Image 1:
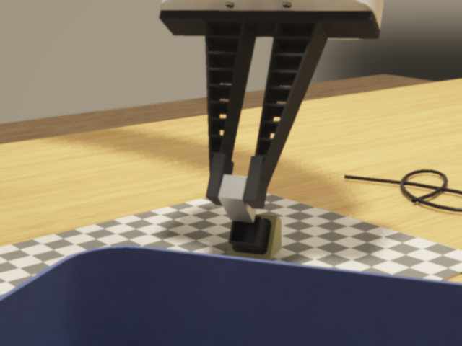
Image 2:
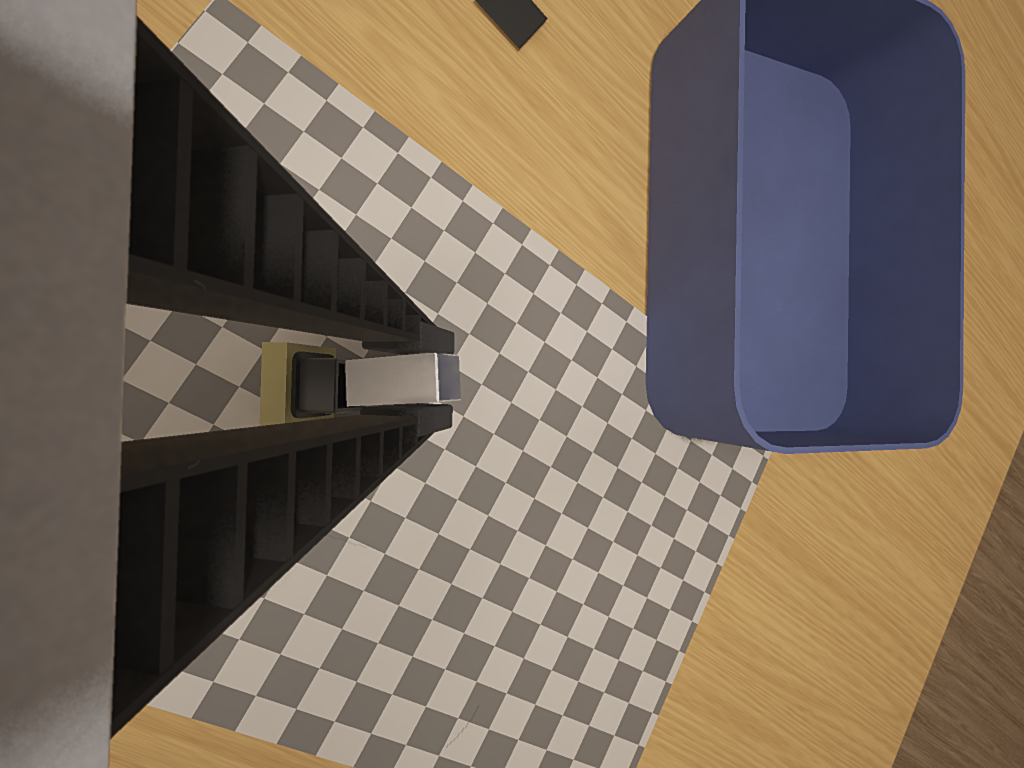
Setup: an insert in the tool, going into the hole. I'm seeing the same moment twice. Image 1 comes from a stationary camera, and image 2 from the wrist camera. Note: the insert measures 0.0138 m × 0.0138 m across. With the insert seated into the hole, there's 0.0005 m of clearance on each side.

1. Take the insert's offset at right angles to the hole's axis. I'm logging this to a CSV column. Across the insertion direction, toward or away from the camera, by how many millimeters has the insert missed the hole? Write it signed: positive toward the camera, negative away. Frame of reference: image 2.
9

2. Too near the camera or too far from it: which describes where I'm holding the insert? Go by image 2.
Too near the camera.

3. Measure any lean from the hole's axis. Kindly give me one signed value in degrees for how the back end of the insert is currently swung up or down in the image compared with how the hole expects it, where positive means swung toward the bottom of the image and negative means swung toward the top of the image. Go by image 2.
-4.2°

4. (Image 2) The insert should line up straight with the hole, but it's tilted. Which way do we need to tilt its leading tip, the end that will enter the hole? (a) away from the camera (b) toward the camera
b
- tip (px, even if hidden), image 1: [244, 210]
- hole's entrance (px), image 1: [244, 229]
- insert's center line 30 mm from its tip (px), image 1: [233, 187]
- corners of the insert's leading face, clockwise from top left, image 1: [236, 199], [257, 202], [252, 222], [231, 219]
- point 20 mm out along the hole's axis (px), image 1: [233, 220]
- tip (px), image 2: [360, 383]
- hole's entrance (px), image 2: [350, 385]
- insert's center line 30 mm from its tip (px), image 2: [444, 377]
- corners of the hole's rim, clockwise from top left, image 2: [338, 363], [362, 364], [361, 406], [337, 408]
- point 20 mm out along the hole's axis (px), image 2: [405, 387]
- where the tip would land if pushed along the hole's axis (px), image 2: [335, 382]
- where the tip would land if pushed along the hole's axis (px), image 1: [249, 214]

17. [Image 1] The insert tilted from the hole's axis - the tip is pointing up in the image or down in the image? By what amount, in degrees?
down, 8.7°

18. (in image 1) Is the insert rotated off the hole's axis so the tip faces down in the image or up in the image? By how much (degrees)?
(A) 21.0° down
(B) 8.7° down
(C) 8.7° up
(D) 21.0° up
B
